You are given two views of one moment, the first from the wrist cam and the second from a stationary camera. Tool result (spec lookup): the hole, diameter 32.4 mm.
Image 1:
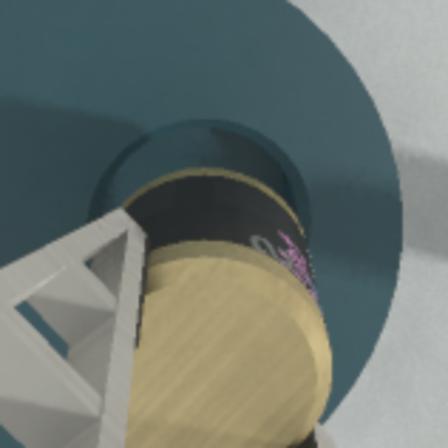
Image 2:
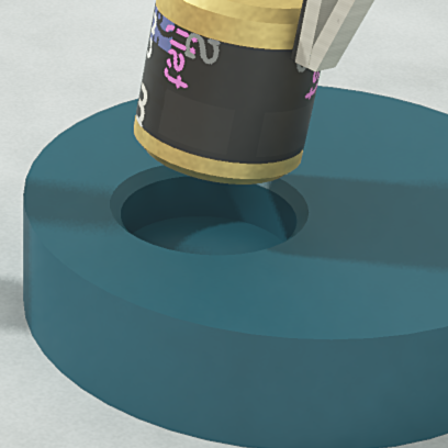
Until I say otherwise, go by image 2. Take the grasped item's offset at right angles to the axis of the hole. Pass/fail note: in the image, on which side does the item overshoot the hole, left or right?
Right
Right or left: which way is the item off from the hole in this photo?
It's off to the right.
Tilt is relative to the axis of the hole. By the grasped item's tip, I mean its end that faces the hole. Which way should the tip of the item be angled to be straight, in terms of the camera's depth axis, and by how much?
Away from the camera, 4°
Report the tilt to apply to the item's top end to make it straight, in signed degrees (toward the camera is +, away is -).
+4°
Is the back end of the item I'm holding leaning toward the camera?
No.
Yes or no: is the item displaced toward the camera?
No
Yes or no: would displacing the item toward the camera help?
Yes
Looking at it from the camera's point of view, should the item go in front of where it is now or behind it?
front
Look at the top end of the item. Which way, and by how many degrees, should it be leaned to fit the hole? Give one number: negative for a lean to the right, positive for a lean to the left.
+7°
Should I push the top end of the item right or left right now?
Left
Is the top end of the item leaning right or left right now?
Right
